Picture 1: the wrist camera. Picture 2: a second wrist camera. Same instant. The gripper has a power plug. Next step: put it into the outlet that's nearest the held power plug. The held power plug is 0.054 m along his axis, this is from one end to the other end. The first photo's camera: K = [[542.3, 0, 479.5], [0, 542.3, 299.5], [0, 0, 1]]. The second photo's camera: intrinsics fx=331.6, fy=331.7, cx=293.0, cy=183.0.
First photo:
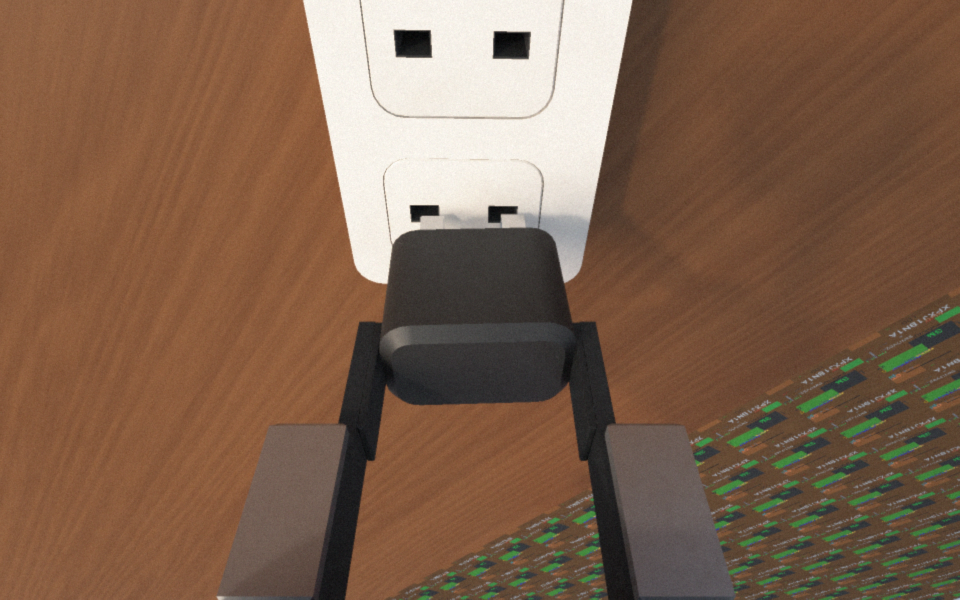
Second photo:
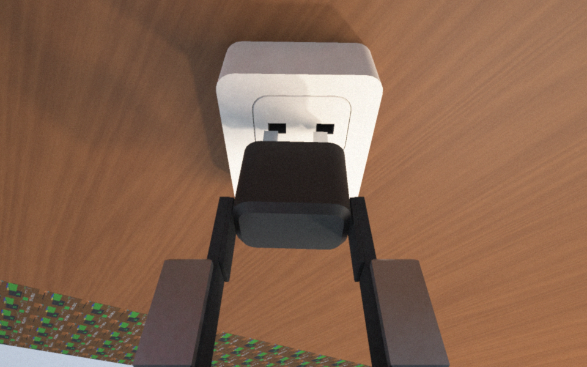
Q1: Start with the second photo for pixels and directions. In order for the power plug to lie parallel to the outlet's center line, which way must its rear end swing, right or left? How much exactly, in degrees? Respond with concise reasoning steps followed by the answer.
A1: Tip at (295, 134)
50 mm back along its center line: (291, 223)
If it were straight, that would be at (296, 223)
The difference has a component of 4.7 px left
At about 2.85 px/mm, that's 4.7 / 2.85 = 1.6 mm
Its rear end leans asin(1.6 / 50) = 2° that way, so its tip points right
Answer: right, 2°

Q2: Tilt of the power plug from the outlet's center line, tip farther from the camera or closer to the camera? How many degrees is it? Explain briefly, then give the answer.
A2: If it were straight, the power plug would be seen about 38° from end-on
It's seen about 38° from end-on
Its rear end leans 38 - 38 = 0°
Answer: 0°

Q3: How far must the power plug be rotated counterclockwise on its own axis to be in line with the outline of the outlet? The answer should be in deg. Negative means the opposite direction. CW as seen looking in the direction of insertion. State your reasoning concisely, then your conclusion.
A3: Across its tip, its midline runs from (264, 133) to (326, 134)
Matched to the outlet, that would run from (264, 133) to (326, 135)
So it's rolled about 1° counterclockwise
Answer: -1
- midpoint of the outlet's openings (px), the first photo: (463, 214)
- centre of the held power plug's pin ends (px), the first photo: (472, 220)
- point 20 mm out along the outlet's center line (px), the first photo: (462, 260)
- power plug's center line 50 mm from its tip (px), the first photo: (478, 360)
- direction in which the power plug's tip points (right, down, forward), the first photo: [-0.03, -0.70, 0.71]
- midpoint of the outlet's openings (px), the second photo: (301, 128)
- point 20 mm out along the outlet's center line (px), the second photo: (301, 158)
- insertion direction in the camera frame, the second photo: [0.00, -0.73, 0.68]
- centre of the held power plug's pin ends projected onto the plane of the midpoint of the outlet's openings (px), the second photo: (295, 129)
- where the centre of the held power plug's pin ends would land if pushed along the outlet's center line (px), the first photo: (472, 212)

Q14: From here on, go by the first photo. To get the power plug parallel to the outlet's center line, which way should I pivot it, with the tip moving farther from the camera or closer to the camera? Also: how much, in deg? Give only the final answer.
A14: 0°
